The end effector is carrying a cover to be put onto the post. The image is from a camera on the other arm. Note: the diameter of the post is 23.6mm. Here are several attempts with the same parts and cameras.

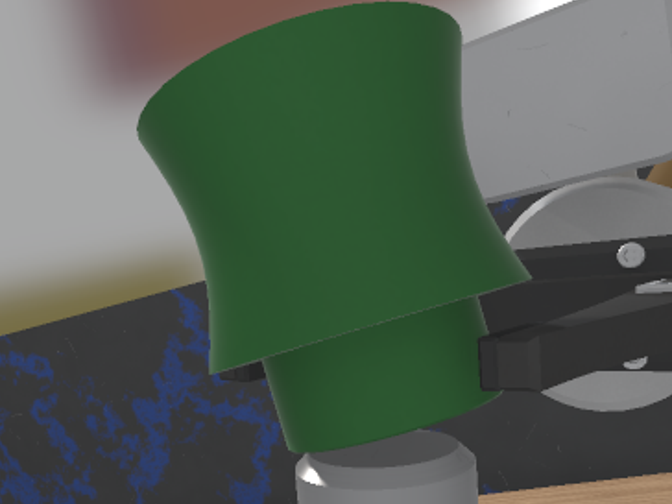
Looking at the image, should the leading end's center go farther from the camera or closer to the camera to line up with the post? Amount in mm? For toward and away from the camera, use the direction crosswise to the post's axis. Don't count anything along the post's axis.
2 mm farther
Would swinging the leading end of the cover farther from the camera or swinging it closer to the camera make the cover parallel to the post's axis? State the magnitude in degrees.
4.6 degrees farther
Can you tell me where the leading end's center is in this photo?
(394, 418)

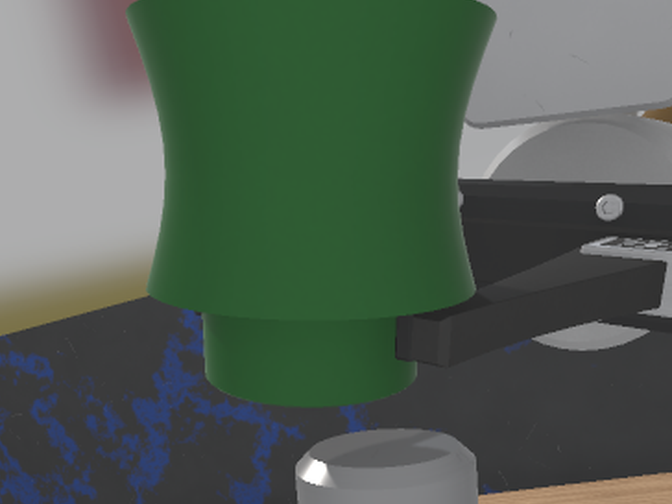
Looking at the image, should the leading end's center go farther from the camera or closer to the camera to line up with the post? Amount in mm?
3 mm closer
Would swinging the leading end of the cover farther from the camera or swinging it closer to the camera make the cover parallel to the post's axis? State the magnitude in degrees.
10.5 degrees closer
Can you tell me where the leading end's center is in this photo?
(311, 370)

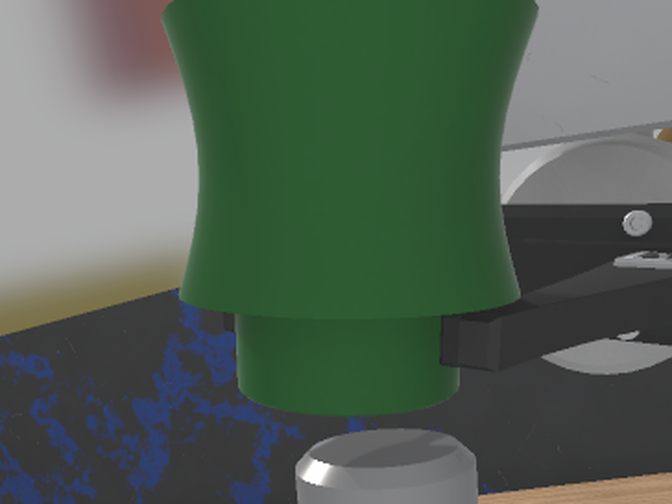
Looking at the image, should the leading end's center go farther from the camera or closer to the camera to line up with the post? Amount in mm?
1 mm farther
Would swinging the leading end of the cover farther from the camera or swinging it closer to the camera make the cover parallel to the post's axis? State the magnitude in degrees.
6.6 degrees closer
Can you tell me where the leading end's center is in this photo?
(347, 382)

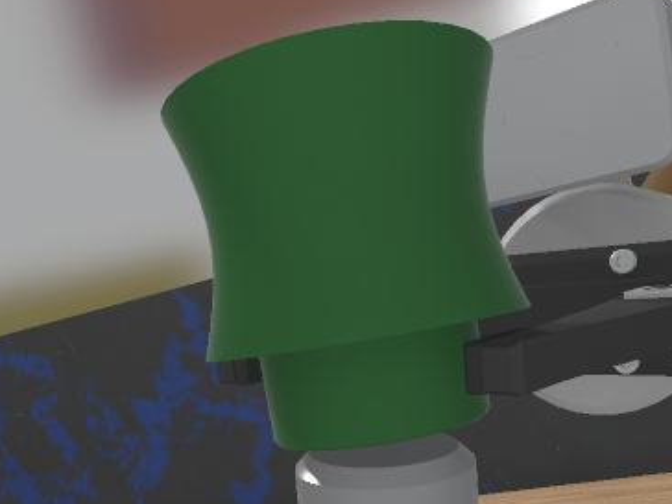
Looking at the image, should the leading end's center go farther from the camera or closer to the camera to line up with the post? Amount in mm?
0 mm
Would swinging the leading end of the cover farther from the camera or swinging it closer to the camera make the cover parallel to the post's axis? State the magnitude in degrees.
2.6 degrees farther
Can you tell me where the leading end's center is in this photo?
(380, 423)

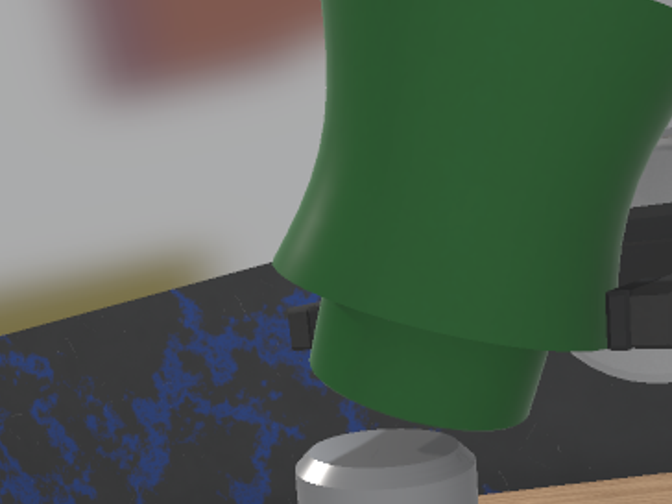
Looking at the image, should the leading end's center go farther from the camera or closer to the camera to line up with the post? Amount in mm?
1 mm farther
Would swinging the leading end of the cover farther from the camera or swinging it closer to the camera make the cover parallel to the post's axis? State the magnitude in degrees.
10.3 degrees closer
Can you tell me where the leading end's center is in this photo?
(417, 382)

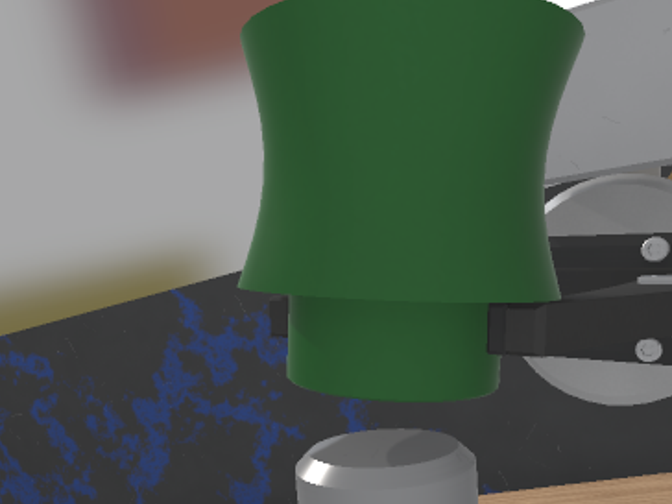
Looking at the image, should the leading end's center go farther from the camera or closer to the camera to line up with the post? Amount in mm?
4 mm closer
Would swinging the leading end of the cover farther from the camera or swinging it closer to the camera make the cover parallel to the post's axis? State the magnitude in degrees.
1.8 degrees closer
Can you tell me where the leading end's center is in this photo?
(391, 379)

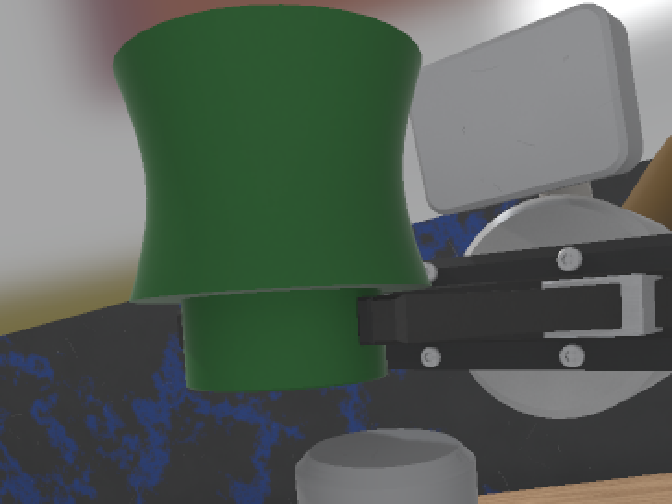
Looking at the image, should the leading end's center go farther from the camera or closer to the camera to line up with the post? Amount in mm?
8 mm closer
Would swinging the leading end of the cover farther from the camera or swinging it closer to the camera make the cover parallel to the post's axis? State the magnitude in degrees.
3.2 degrees farther
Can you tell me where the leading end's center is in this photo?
(287, 380)

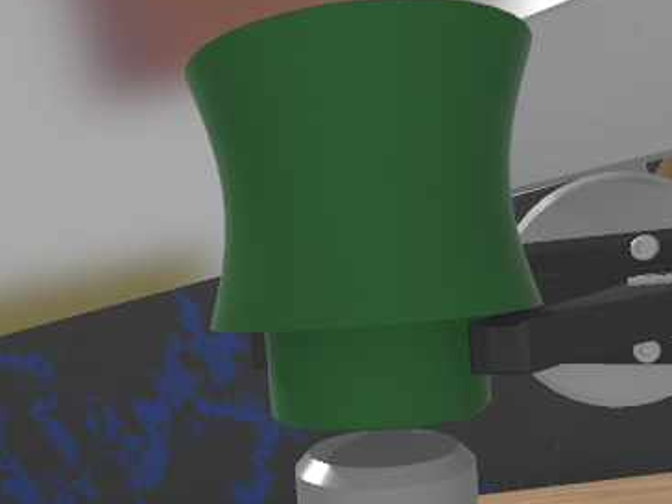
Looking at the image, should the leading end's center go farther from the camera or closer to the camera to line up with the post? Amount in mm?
0 mm
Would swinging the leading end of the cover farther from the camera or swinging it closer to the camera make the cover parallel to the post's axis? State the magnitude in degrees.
0.0 degrees
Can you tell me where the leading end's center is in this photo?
(380, 406)
